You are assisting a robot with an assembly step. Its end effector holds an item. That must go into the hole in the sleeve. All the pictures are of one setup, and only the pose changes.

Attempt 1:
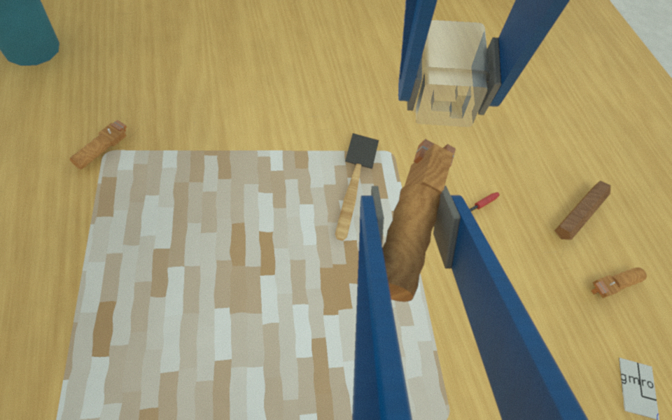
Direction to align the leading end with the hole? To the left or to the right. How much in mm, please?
Right, 6 mm

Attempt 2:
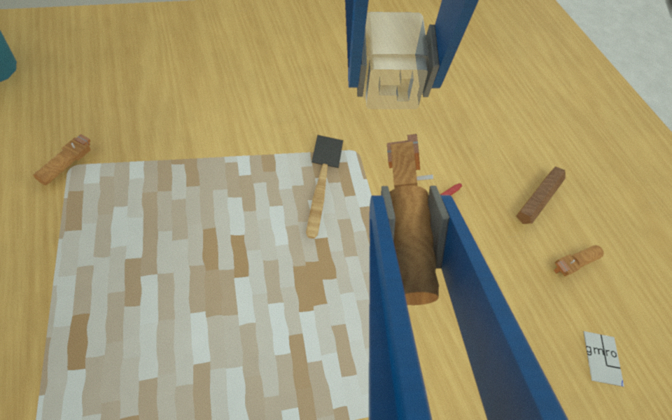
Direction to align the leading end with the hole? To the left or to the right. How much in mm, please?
0 mm

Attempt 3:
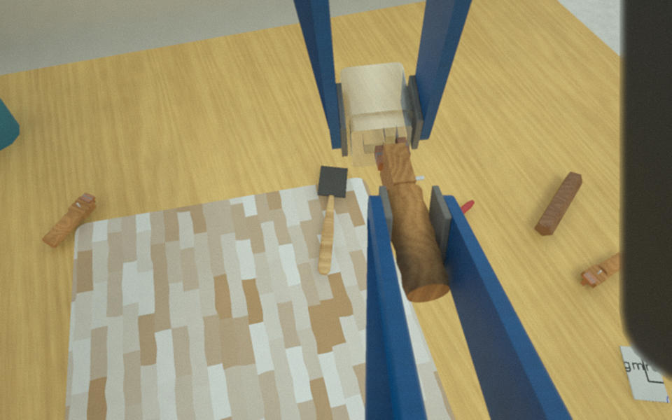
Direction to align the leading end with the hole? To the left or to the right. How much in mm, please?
Left, 3 mm

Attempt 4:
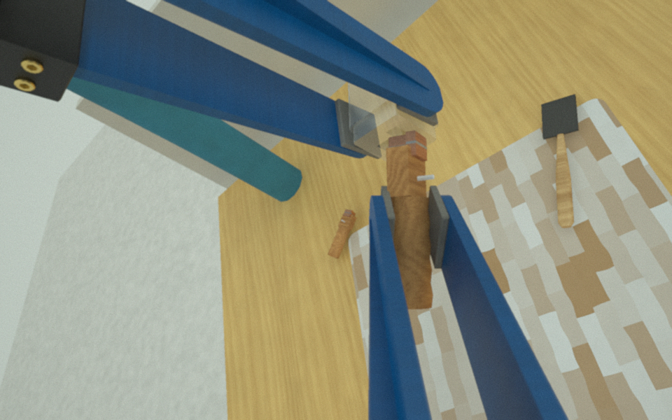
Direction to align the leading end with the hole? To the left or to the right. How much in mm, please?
Left, 4 mm

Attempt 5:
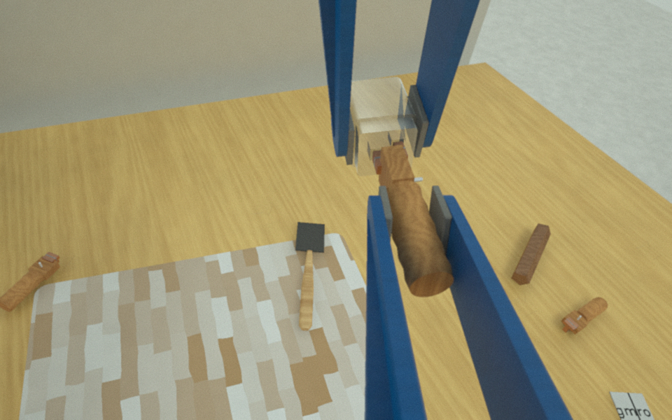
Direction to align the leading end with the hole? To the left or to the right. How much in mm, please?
0 mm

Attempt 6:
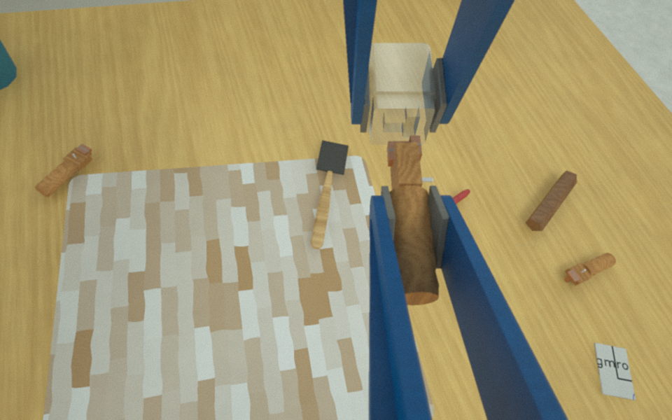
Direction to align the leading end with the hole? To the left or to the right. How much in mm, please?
0 mm

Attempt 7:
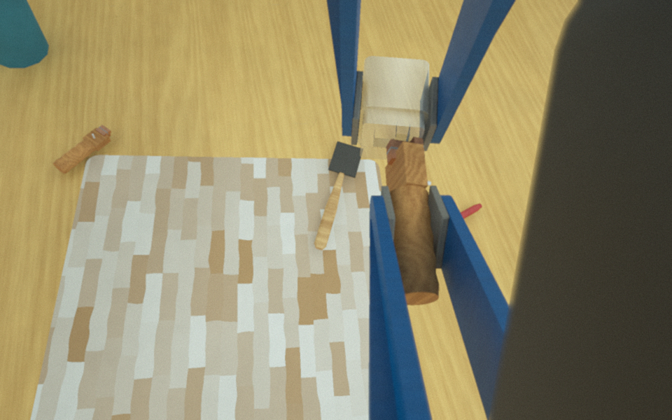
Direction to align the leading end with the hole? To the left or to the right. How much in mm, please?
Left, 4 mm

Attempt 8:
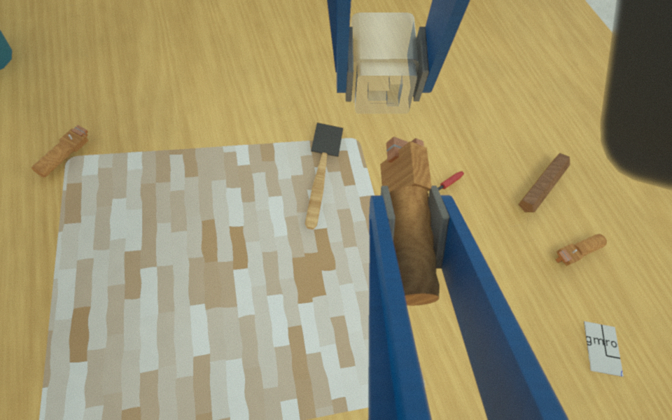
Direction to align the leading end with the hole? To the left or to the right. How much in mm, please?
Left, 5 mm
